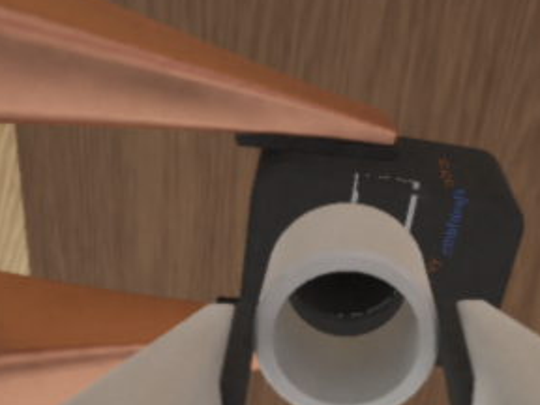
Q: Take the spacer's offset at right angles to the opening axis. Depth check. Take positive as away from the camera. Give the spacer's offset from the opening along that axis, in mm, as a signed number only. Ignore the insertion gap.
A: -13.2
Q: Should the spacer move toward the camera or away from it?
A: away
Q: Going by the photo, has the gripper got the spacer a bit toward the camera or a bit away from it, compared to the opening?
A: A bit toward the camera, 13.2 mm.
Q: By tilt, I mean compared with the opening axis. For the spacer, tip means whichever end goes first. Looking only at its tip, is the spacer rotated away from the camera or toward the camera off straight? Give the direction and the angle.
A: Away from the camera, 8.6°
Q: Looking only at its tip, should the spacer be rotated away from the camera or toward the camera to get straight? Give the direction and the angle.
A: Toward the camera, 8.6°
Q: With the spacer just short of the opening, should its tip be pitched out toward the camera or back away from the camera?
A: Out toward the camera
